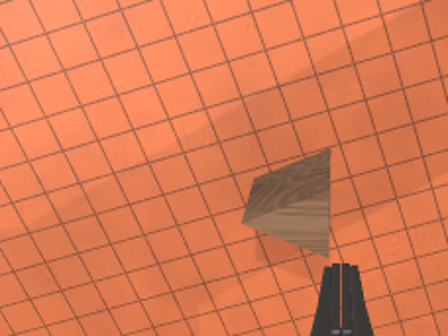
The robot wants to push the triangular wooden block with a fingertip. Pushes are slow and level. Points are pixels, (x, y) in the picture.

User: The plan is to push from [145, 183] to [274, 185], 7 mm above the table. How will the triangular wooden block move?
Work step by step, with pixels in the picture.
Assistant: In the picture, it goes mostly right.
The center of mass is at [302, 200]. Projected to the push's height, it's at [304, 185].
The push's line passes through the center of mass.
Pushing right, through the center of mass, slides it with almost no turn.
Answer: It slides along with almost no turn.
